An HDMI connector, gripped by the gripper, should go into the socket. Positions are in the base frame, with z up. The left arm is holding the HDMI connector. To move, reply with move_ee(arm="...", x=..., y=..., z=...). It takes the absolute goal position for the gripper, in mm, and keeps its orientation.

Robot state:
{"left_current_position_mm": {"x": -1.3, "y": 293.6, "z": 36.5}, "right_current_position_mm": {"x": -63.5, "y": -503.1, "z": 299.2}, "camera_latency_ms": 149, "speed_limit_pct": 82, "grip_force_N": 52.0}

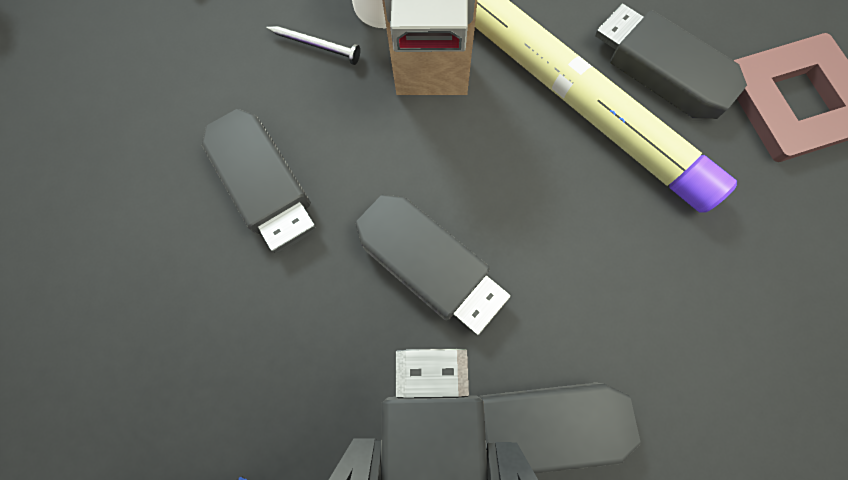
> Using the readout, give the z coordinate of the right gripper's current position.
299.2
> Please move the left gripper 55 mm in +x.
move_ee(arm="left", x=53.7, y=293.6, z=36.5)
